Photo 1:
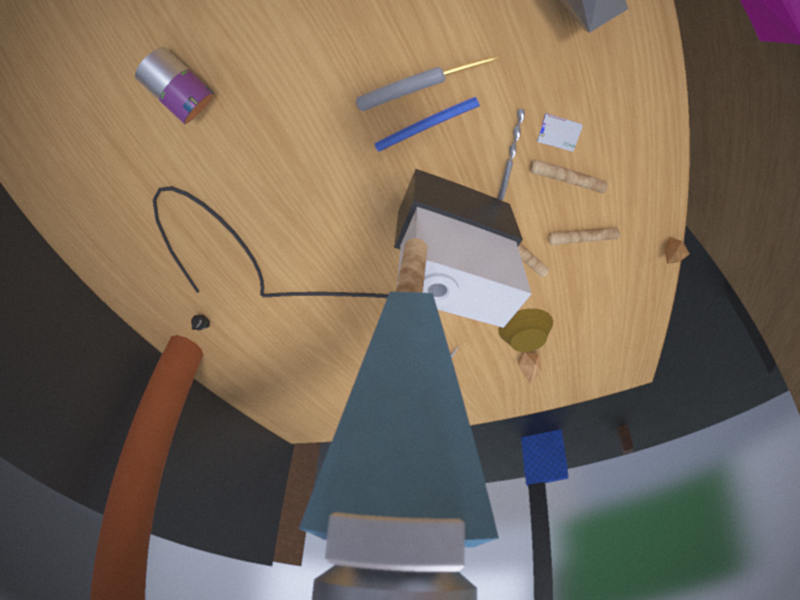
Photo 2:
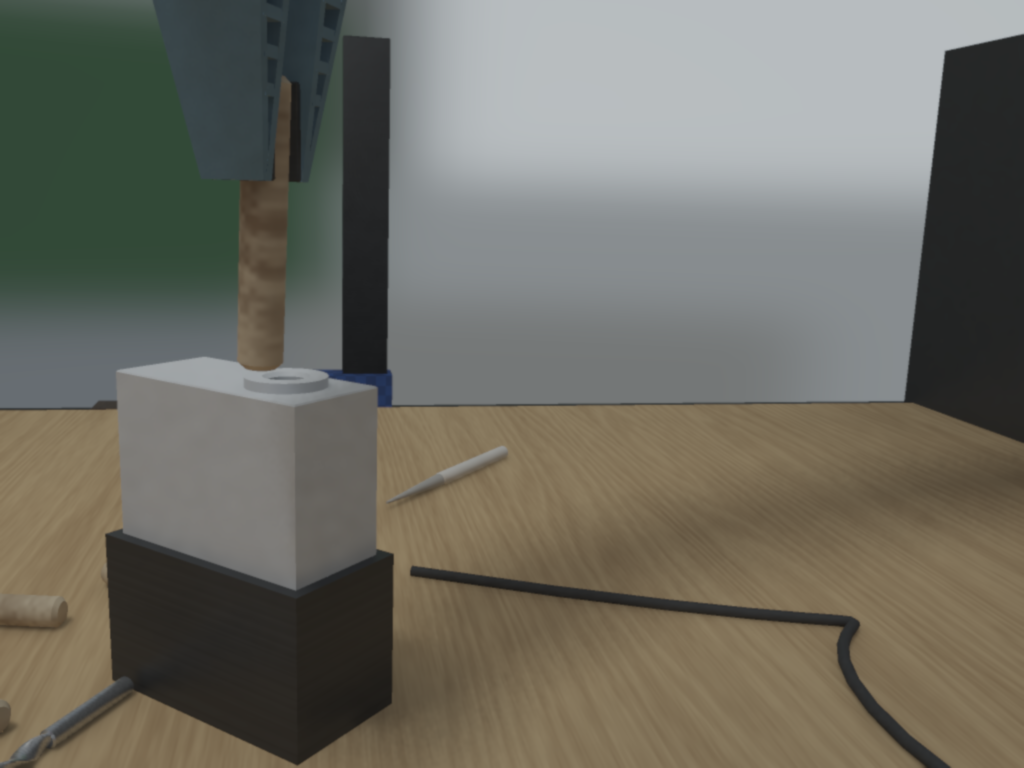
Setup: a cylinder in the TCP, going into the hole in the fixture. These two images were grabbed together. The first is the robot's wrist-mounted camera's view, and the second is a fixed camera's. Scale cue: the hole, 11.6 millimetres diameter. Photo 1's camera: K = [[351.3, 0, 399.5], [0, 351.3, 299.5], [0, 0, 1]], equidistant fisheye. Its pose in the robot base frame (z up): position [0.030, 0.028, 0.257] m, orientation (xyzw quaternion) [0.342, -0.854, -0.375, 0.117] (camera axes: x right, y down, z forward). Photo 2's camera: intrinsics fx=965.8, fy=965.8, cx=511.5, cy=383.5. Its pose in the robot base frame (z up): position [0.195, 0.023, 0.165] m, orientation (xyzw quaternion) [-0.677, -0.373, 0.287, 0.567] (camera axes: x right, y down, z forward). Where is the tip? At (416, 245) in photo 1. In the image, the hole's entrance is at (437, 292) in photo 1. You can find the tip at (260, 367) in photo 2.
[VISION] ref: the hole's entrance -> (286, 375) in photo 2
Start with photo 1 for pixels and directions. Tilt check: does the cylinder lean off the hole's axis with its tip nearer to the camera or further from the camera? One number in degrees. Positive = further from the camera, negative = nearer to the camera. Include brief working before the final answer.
Tip at (416, 245)
30 mm back along its center line: (410, 286)
If it were straight, that would be at (414, 288)
The difference has a component of 2.2 px nearer to the camera
At about 1.69 px/mm, that's 2.2 / 1.69 = 1.3 mm
Its back end leans asin(1.3 / 30) = 2° that way, so its tip points further from the camera
Answer: 2
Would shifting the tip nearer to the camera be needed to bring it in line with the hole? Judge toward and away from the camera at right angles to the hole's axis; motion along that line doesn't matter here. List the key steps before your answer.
Photo 1: tip at (416, 245), hole at (437, 292)
Photo 2: tip at (260, 367), hole at (286, 375)
Let g be the gap along the axis, d the offset away from photo 1's camera, and s the offset to the right in photo 1
s ≈ -11.4 mm
In photo 1 it looks -22.8 mm out along the axis: 0.7 g + 0.71 d + 0.03 s = -22.8
In photo 2 it looks 2.1 mm out along the axis: 0.98 g + 0.17 d + 0.08 s = 2.1
Solving: g = 10.3 mm, d = -41.8 mm
Answer: No
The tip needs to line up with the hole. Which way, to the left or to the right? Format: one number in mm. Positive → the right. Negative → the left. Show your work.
Tip at (416, 245), hole at (437, 292)
Gap along the axis ≈ 10.4 mm
Pushed straight in, it lands at (416, 233)
Its miss has a component of 20.7 px to the left
Scale that way ≈ 1.82 px/mm
Offset = 20.7 / 1.82 = 11.4 mm
Answer: 11.4
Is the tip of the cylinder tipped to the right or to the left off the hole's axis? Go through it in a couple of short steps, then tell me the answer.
Tip at (416, 245)
30 mm back along its center line: (410, 286)
If it were straight, that would be at (414, 288)
The difference has a component of 4.2 px to the left
At about 2.35 px/mm, that's 4.2 / 2.35 = 1.8 mm
Its back end leans asin(1.8 / 30) = 3° that way, so its tip points to the right
Answer: Right
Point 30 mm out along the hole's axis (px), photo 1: (438, 331)
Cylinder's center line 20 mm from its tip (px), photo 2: (262, 289)
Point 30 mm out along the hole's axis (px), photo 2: (285, 275)
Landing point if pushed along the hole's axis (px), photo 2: (260, 407)
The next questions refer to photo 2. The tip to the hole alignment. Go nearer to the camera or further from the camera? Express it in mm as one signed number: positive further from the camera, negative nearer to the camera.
43.0
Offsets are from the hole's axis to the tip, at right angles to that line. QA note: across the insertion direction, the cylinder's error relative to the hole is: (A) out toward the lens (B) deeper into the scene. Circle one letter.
A
